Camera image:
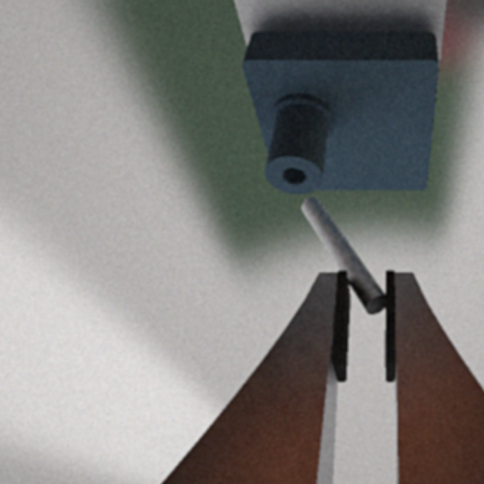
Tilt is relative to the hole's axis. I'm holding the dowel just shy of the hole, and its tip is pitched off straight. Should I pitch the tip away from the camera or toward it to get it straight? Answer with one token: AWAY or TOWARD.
TOWARD

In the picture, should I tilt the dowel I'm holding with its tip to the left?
No

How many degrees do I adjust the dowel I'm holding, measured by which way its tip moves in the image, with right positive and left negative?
23°

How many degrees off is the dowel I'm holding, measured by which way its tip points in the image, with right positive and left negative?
-23°

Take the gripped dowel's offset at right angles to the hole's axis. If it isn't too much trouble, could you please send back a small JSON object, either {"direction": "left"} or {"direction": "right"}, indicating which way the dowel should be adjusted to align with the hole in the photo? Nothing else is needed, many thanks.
{"direction": "left"}

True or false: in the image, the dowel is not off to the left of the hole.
True

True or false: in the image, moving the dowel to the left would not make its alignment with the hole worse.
True

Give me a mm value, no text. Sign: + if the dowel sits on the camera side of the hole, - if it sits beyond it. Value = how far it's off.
1.5

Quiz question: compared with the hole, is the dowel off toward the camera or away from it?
Toward it

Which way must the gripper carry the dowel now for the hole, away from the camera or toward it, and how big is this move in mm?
Away from the camera, 1.5 mm.
